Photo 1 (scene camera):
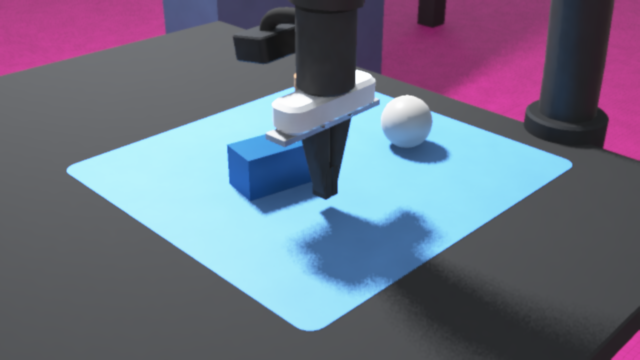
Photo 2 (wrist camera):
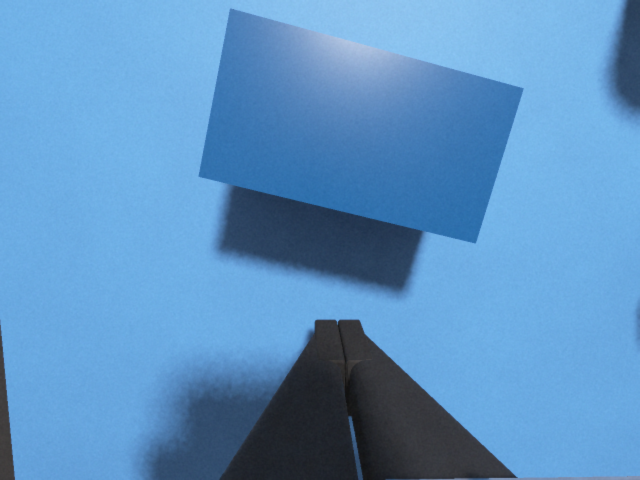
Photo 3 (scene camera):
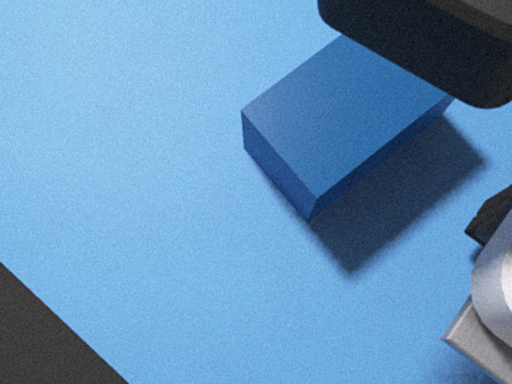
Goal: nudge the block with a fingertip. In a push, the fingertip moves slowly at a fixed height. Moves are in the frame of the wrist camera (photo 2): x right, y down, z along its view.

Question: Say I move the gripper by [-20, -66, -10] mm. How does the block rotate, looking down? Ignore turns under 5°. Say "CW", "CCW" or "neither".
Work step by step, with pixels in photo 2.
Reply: The push goes from [337, 341] to [279, 157].
In photo 2, it goes mostly up.
The center of mass is at [350, 143].
The push's line passes left of the center of mass.
Pushing up, left of the center of mass, turns it clockwise.
Answer: CW
